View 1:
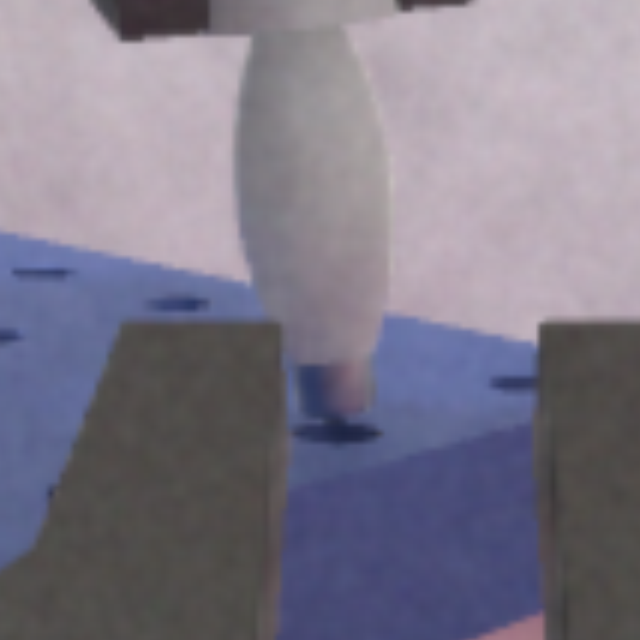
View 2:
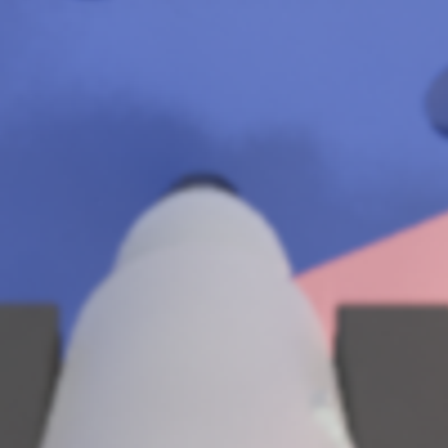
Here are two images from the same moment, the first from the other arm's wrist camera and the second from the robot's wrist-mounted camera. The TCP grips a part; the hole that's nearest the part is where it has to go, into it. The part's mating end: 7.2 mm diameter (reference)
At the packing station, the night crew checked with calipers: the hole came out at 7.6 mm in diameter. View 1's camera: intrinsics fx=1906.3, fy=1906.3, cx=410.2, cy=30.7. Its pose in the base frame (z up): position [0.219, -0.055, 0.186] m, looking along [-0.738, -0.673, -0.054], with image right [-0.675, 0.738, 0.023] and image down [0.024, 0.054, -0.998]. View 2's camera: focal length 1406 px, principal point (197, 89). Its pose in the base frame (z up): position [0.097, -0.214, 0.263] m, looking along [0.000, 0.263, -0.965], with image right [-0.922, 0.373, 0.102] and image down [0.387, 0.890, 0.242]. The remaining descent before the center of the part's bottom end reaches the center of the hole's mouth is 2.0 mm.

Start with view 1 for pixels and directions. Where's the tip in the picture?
(337, 408)

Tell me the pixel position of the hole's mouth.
(336, 431)

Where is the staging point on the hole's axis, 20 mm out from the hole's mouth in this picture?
(341, 204)

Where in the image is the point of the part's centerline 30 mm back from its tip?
(301, 68)

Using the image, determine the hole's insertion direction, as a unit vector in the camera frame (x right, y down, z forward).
[-0.02, 1.00, 0.05]

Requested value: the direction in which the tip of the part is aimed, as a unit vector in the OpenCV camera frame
[0.10, 0.99, 0.06]

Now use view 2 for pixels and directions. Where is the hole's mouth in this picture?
(200, 214)

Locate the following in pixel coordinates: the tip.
(203, 221)

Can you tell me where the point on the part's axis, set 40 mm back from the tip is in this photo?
(197, 407)

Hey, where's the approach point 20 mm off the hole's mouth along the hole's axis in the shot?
(227, 298)

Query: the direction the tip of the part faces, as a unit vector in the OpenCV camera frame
[0.01, -0.20, 0.98]

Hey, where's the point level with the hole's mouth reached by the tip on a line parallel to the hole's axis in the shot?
(200, 214)

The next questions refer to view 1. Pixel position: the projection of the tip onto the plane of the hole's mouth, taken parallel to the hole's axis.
(336, 431)

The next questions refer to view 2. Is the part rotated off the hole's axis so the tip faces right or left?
Right

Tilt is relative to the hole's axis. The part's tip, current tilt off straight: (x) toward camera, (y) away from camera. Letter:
y
